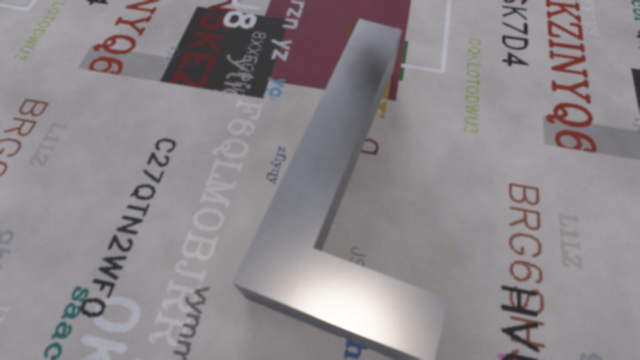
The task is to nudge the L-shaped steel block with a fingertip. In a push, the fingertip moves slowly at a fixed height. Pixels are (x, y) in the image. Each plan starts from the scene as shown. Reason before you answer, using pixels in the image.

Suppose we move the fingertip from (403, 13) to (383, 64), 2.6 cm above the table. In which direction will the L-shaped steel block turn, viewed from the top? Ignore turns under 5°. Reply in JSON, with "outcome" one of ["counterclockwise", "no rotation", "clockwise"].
Center of mass: (338, 189)
The line of the push goes through the center of mass.
That leaves almost no lever to turn it.
Answer: {"outcome": "no rotation"}

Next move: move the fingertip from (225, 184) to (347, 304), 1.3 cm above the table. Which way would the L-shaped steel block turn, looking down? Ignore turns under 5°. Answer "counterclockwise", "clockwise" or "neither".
Center of mass: (338, 189)
Looking along the push, its line passes 3.7 cm right of the center of mass.
Pushing on the right turns it counterclockwise.
Answer: counterclockwise

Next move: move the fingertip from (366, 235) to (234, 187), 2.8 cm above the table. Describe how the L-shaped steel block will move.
Center of mass: (338, 189)
Looking along the push, its line passes 2.2 cm left of the center of mass.
Pushing on the left turns it clockwise.
Answer: It slides, and turns clockwise by about 30° (seen from above).

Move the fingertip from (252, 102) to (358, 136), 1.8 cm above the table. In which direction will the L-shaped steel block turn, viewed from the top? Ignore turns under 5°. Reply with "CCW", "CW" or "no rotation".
Center of mass: (338, 189)
Looking along the push, its line passes 3.3 cm left of the center of mass.
Pushing on the left turns it clockwise.
Answer: CW
